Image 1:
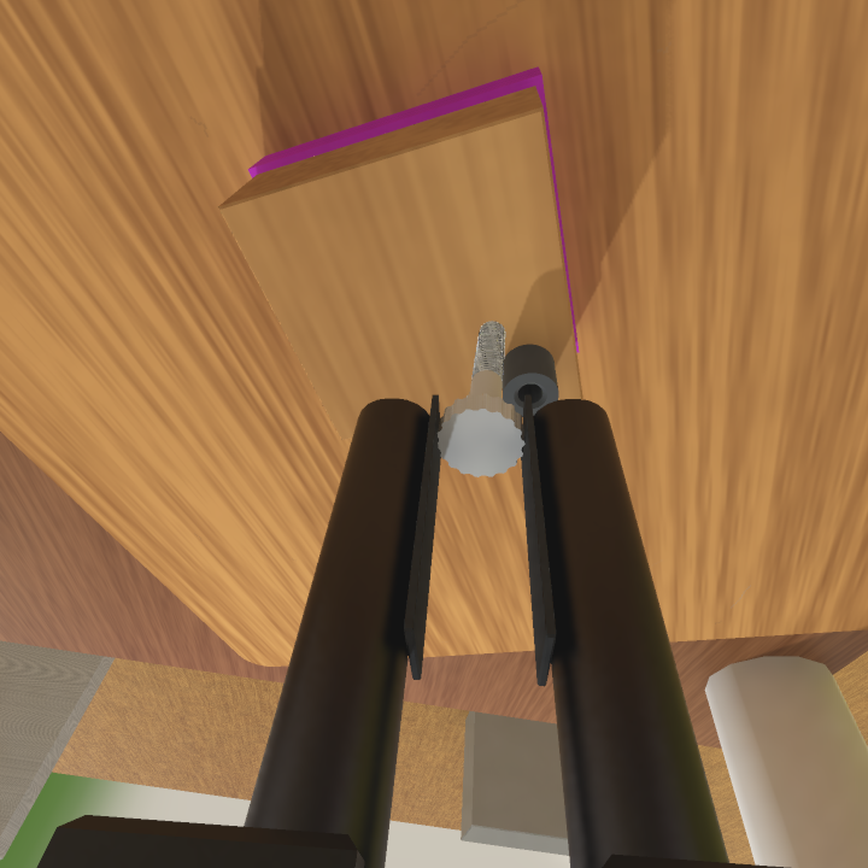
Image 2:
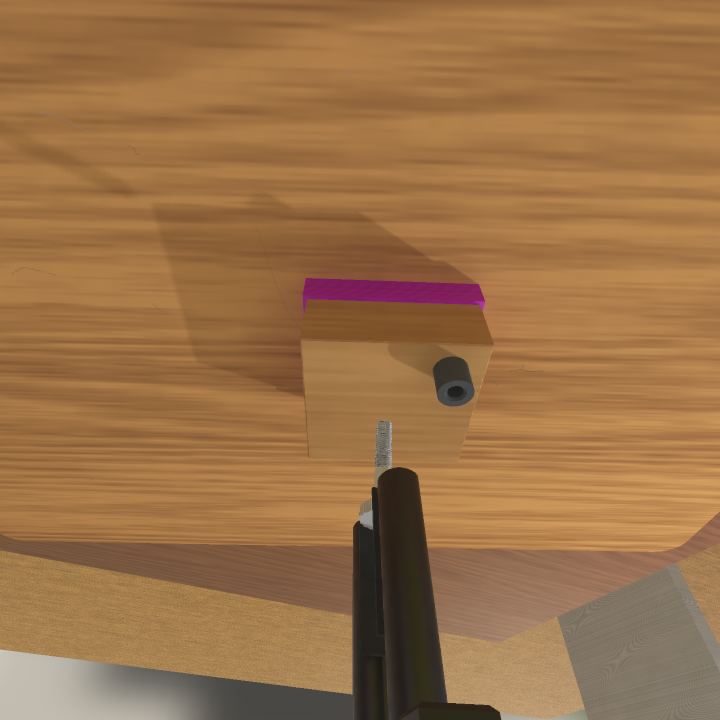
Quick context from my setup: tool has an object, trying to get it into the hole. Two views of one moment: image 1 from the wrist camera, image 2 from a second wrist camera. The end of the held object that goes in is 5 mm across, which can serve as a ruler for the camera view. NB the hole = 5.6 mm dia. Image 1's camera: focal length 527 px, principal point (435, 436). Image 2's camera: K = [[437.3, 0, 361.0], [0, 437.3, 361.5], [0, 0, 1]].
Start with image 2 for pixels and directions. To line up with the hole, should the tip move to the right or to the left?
Right
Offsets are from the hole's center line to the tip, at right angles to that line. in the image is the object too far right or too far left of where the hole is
too far left
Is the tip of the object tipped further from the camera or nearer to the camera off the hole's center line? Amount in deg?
1.3° nearer
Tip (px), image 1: (492, 332)
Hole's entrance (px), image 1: (530, 396)
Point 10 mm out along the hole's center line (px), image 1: (532, 424)
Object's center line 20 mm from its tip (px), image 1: (485, 392)
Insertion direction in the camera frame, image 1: [0.09, -0.65, 0.75]
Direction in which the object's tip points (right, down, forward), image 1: [0.14, -0.62, 0.78]
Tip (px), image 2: (384, 424)
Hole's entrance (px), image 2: (455, 393)
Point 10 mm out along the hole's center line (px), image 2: (460, 416)
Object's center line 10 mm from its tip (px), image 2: (383, 450)
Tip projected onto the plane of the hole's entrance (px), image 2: (383, 398)
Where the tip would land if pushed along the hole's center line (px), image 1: (492, 304)
